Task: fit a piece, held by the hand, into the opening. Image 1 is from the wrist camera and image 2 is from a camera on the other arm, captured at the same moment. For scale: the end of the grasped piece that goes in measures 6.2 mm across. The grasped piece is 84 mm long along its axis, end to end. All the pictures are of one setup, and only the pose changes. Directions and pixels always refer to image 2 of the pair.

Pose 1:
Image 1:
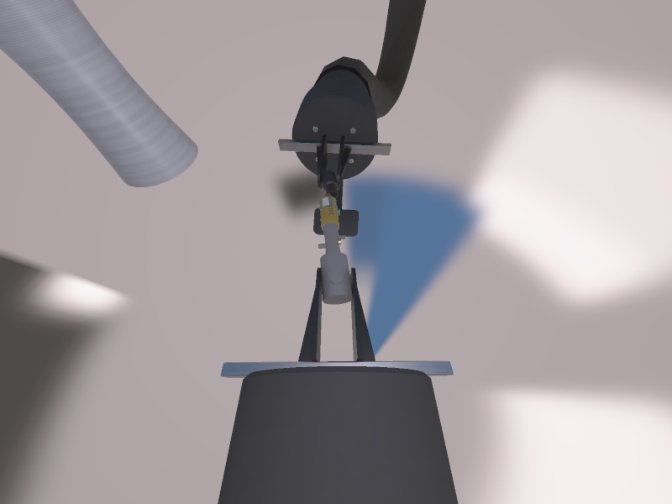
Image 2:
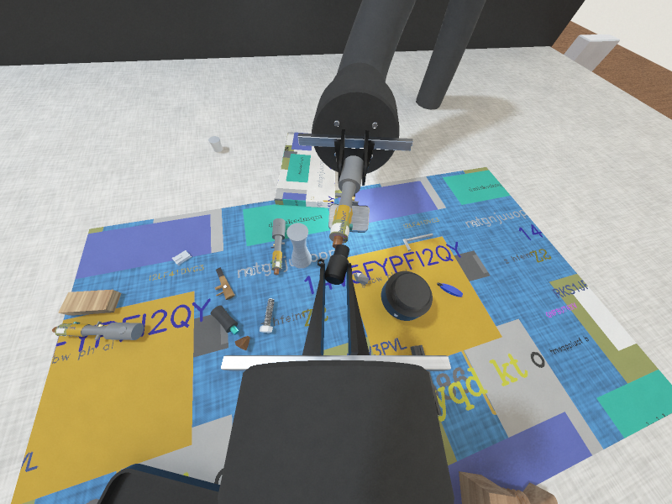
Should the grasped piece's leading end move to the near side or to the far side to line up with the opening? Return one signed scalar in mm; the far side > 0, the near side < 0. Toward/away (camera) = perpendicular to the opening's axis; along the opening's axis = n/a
-1
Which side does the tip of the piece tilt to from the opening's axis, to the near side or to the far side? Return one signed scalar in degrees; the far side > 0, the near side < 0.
+2
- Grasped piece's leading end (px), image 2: (336, 246)
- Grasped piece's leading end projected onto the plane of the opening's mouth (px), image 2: (336, 247)
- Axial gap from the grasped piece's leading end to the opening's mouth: 0 mm

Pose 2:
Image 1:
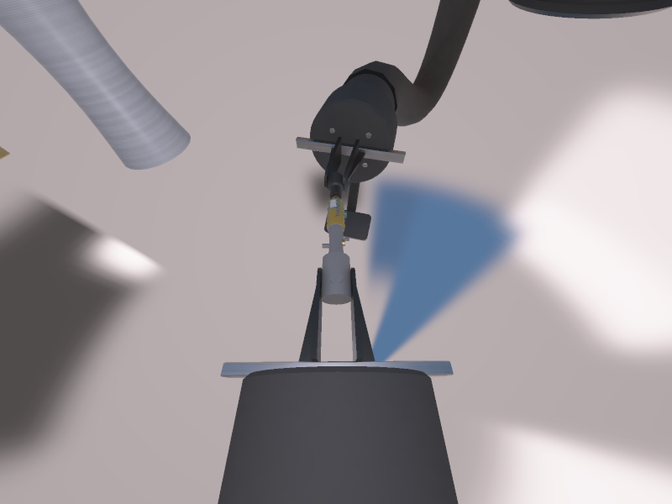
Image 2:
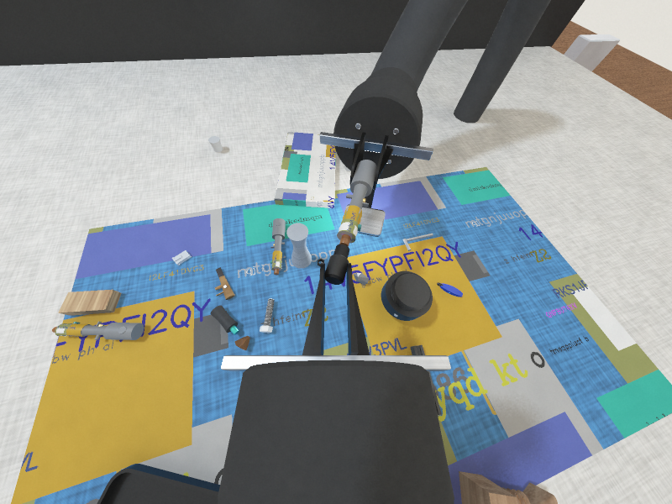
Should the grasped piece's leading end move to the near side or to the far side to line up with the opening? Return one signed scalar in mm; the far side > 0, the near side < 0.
0
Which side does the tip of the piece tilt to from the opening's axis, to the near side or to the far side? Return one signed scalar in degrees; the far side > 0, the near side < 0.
0
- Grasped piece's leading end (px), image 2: (343, 245)
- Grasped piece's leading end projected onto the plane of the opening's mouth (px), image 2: (342, 248)
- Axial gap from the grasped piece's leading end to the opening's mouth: 3 mm

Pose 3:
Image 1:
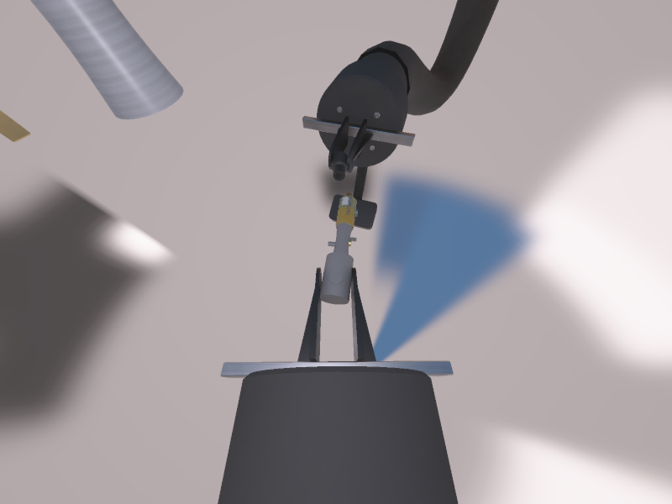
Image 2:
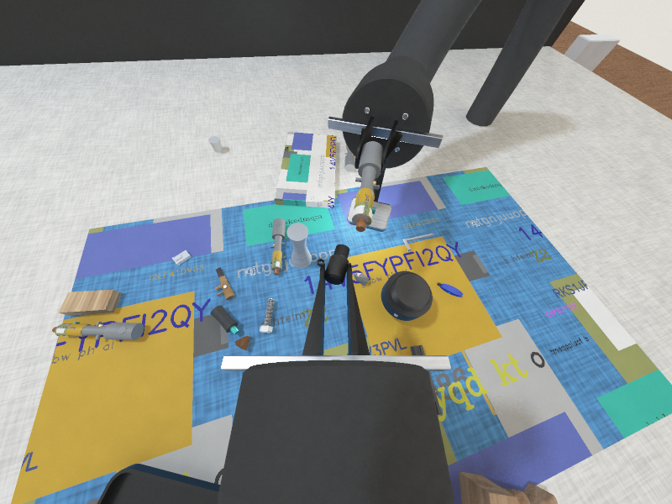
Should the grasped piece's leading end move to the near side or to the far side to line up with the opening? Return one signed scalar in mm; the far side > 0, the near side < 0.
+9
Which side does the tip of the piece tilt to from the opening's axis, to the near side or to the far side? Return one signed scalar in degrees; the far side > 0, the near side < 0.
+1
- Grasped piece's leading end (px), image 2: (360, 229)
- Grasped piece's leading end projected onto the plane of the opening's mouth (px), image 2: (356, 244)
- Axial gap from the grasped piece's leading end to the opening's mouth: 12 mm

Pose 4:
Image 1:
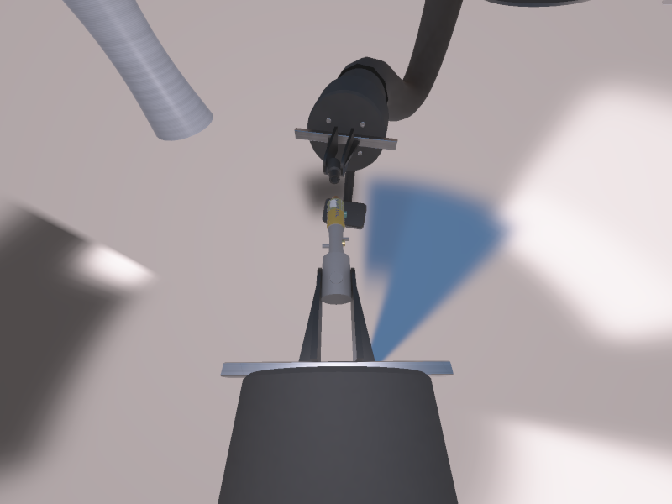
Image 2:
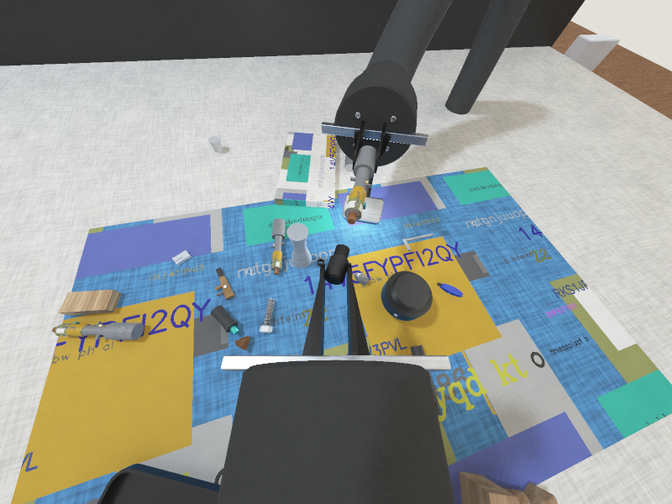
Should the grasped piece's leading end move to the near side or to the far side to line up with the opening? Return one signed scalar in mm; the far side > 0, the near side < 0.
-1
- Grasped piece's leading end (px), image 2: (351, 221)
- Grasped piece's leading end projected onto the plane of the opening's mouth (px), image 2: (342, 249)
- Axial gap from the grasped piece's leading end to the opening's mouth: 25 mm
